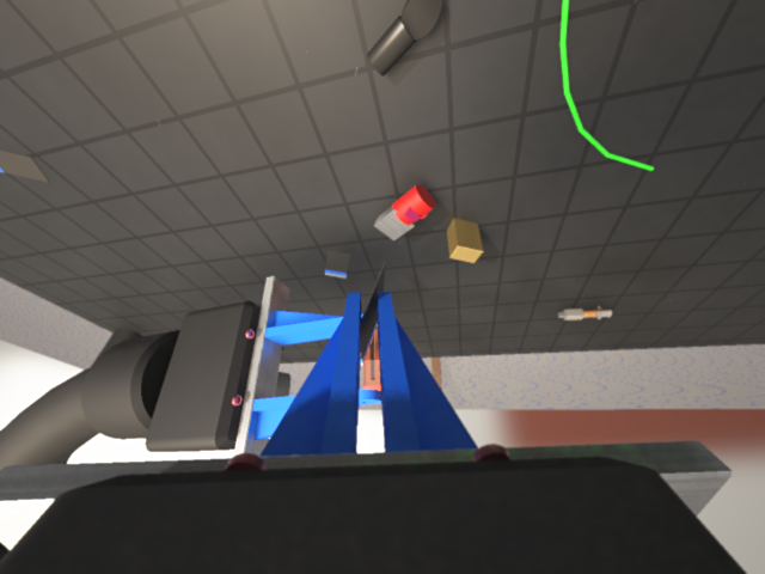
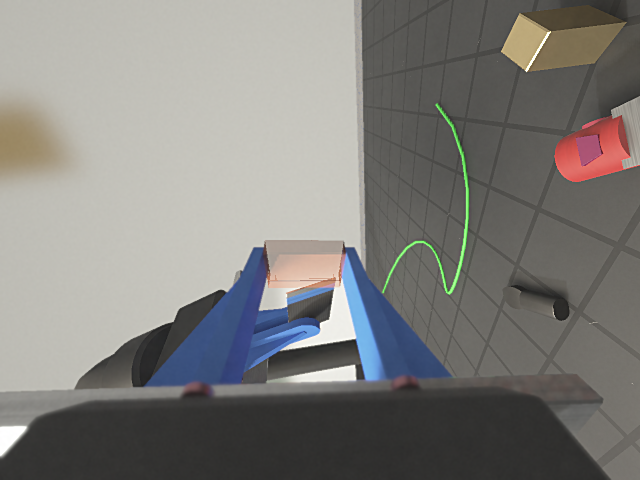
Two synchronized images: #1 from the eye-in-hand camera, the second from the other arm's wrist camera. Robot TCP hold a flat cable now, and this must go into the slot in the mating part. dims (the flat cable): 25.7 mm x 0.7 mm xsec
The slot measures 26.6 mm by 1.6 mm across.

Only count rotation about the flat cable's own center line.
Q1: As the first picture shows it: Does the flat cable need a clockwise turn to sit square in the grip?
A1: No

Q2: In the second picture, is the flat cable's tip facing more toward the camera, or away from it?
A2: Toward
